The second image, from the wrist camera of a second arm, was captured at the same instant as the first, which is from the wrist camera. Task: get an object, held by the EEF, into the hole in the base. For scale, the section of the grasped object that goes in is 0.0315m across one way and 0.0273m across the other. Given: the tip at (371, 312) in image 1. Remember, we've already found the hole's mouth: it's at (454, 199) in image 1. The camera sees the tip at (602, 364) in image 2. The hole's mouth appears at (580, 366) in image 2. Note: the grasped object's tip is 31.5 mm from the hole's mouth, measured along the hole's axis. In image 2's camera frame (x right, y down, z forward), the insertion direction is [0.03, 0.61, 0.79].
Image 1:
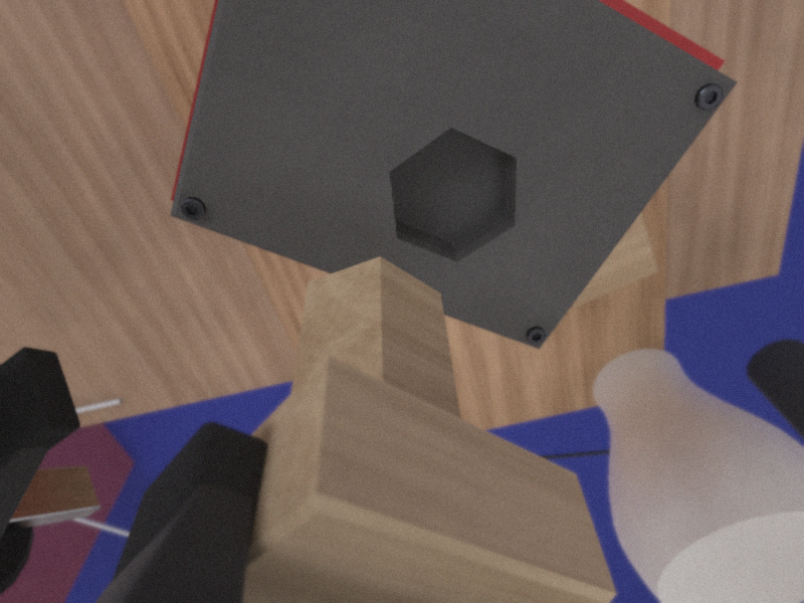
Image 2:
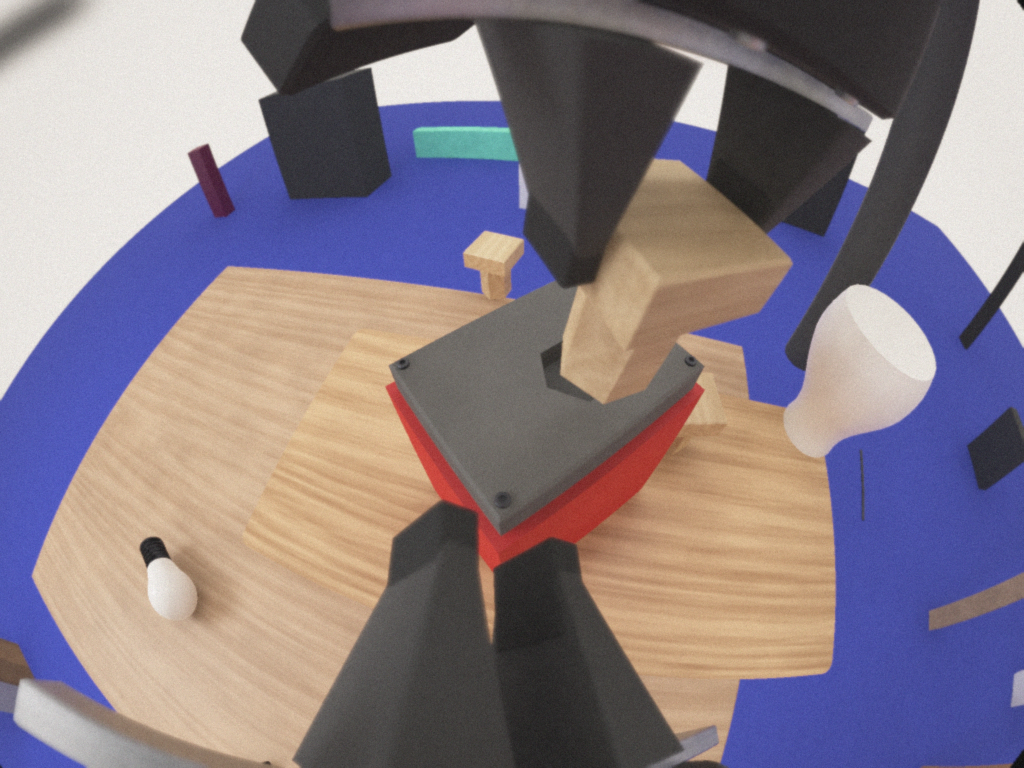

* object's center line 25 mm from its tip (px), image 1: (371, 405)
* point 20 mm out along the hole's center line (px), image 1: (465, 232)
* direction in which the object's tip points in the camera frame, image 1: [-0.05, -0.65, 0.76]
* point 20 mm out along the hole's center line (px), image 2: (586, 333)
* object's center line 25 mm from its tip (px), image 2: (627, 310)
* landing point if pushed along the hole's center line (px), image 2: (589, 417)
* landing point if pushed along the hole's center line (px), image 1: (372, 247)

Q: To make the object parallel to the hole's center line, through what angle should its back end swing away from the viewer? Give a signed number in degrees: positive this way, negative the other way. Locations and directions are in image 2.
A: 1

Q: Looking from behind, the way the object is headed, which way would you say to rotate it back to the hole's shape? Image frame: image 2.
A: Counterclockwise.

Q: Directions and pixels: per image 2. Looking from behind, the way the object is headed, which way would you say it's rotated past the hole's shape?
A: Clockwise.

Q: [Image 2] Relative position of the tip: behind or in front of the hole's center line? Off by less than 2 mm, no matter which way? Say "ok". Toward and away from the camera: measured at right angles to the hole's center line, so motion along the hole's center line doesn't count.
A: in front

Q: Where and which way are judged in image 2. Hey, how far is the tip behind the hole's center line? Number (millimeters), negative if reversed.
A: -23.7

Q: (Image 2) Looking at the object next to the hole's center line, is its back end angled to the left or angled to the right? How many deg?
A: 8° right

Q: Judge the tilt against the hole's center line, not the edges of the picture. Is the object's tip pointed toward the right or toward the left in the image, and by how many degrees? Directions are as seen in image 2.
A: Toward the left, 8°
